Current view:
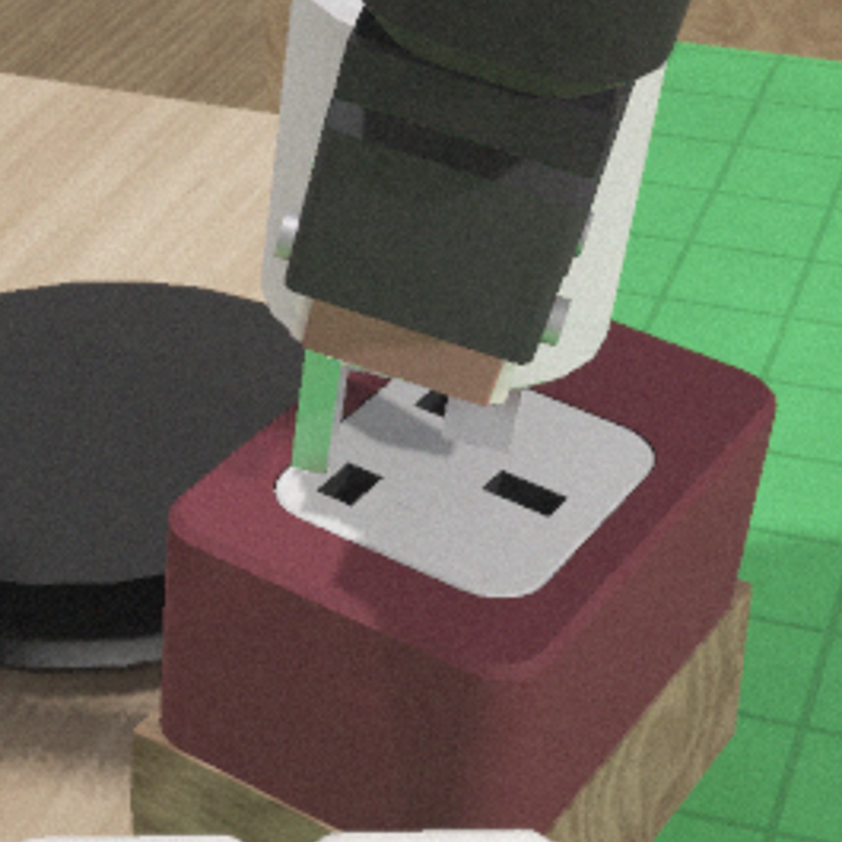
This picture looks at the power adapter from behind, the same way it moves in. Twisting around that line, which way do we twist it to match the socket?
Clockwise.
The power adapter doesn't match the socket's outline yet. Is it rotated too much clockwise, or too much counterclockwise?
It's rotated too much counterclockwise.
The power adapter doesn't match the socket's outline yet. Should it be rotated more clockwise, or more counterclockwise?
It should be rotated more clockwise.
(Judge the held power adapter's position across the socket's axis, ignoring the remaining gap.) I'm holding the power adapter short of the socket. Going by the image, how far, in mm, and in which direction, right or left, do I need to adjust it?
6.9 mm, right
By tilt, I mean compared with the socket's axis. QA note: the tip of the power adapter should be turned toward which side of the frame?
Right
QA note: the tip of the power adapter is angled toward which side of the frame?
Left
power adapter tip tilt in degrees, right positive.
-2
